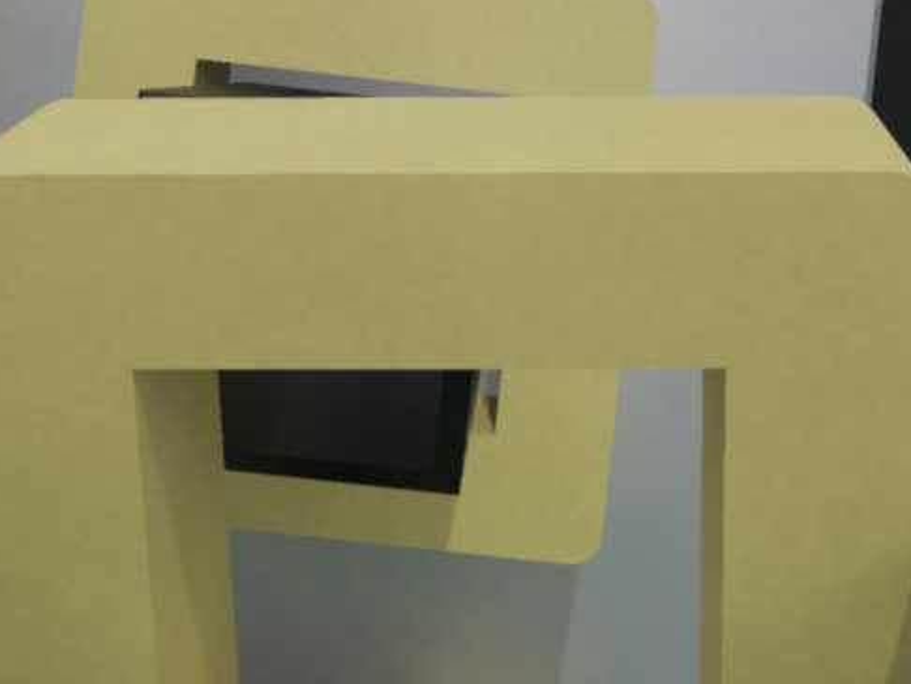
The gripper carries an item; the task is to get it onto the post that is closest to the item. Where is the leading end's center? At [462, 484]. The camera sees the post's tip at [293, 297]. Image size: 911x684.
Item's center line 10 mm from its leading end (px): [444, 587]
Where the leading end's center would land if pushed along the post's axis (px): [468, 446]
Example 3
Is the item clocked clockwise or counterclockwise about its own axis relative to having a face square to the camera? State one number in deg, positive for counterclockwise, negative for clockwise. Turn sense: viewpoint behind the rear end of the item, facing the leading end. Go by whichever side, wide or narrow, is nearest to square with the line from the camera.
+10
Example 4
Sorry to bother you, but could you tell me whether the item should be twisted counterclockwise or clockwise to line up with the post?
Clockwise
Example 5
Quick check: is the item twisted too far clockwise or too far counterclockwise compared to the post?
counterclockwise
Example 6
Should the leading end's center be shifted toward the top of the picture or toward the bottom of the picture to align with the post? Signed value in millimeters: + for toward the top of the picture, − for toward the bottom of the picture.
+9.9
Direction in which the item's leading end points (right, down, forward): [0.02, -0.20, 0.98]
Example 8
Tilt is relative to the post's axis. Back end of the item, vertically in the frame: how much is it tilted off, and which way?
14°, down
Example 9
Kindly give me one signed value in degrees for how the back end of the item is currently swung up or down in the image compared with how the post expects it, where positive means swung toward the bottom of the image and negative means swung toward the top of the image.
+14°
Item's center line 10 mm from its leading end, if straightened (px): [452, 543]
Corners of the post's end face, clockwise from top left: [156, 122], [468, 157], [431, 472], [116, 438]
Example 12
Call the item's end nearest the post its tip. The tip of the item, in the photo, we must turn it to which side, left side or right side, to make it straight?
left
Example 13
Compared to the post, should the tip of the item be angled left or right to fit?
Left.
